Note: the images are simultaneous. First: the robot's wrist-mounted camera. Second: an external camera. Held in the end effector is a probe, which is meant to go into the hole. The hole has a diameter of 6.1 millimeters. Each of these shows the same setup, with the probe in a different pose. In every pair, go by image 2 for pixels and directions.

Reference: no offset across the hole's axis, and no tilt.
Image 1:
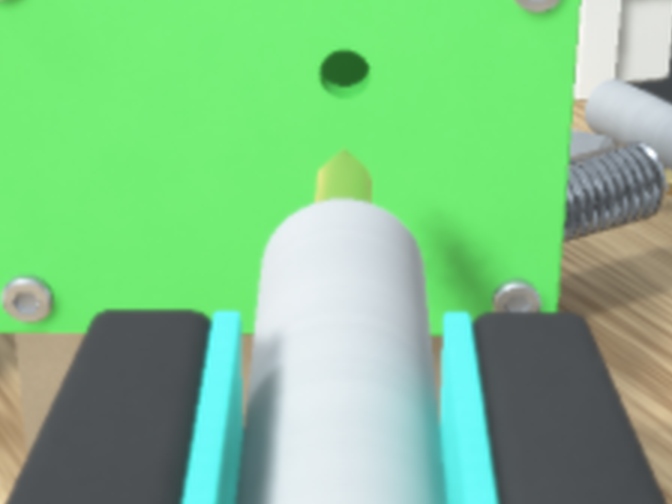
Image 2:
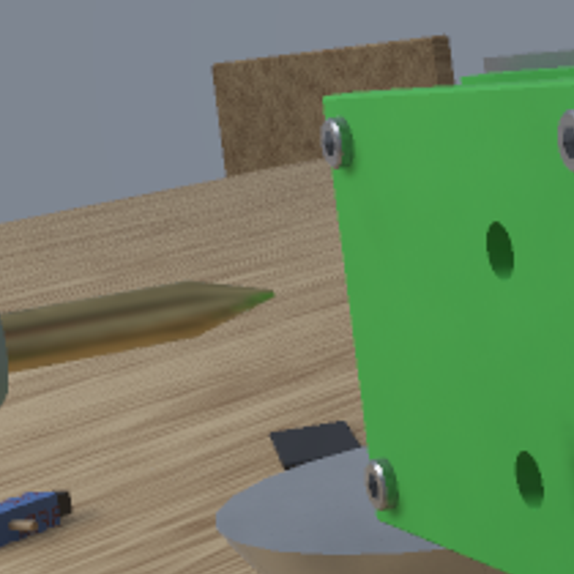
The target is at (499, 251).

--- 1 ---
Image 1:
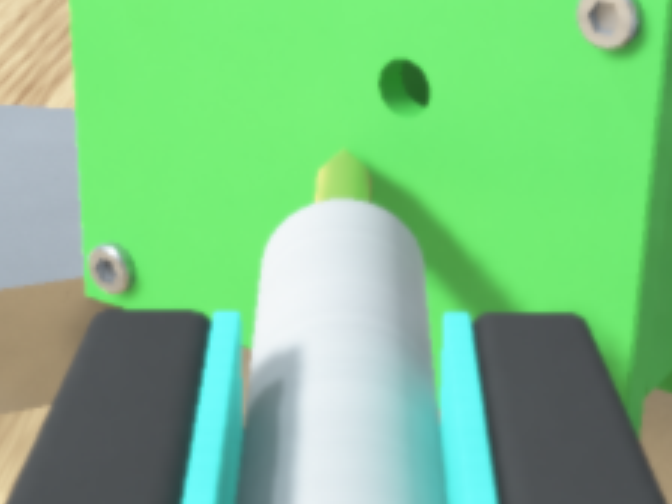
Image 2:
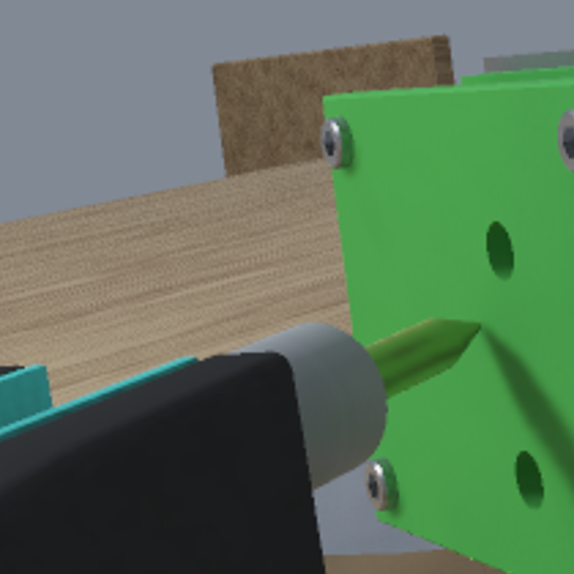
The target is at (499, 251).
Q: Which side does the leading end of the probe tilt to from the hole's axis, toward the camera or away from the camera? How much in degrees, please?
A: 33 degrees away

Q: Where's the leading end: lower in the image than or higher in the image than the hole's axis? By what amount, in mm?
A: 7.0 mm lower

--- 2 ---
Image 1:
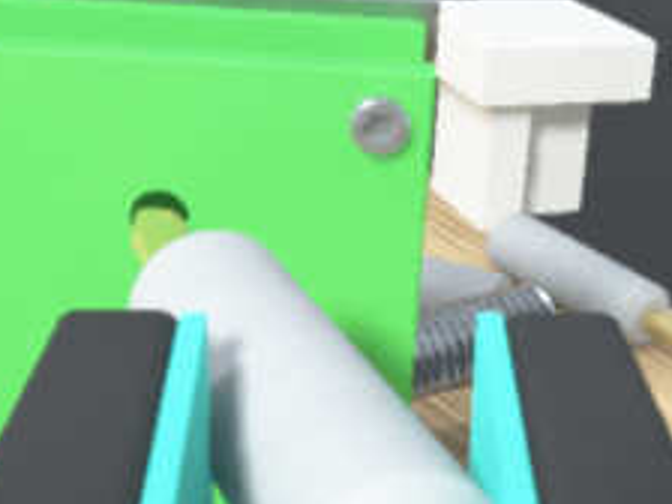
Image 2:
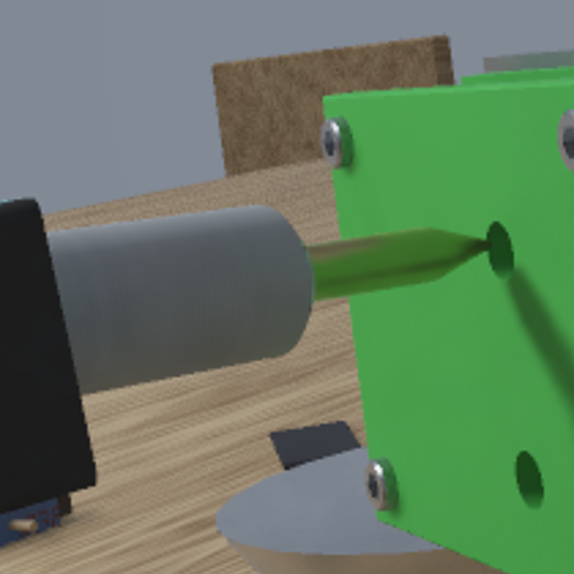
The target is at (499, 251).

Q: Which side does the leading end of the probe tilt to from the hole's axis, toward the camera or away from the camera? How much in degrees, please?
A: 18 degrees away

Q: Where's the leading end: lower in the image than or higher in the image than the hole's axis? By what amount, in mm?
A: 0.9 mm higher
